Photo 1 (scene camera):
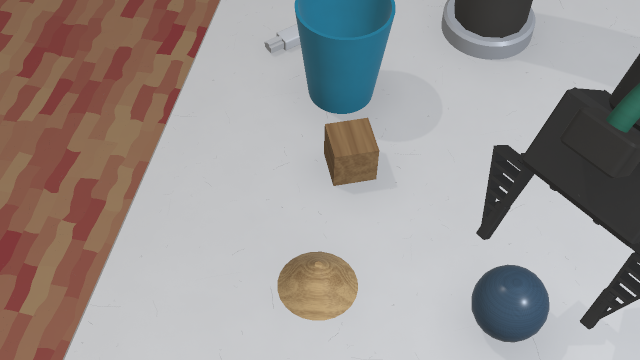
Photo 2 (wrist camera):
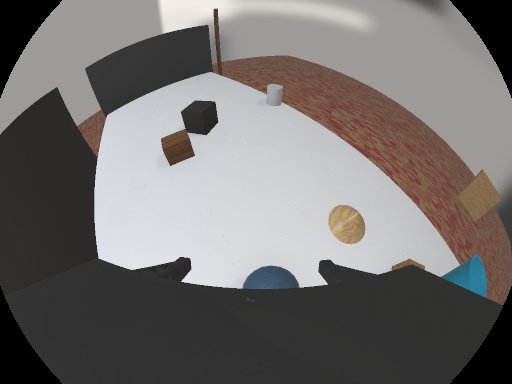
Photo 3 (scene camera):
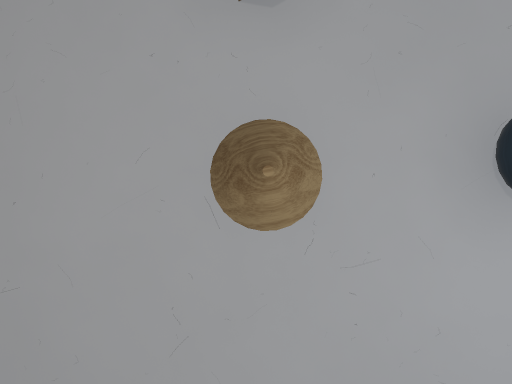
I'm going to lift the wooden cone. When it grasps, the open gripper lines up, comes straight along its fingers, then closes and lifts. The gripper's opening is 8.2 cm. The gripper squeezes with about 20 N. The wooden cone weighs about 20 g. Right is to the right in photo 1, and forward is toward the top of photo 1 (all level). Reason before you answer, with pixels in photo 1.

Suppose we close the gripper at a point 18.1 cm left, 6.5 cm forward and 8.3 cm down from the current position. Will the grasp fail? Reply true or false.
Open fingertips: [235, 230] and [300, 297]
Their height above the table: 1.2 cm
Way in: a finger hits the wooden cone at [310, 288].
Answer: true
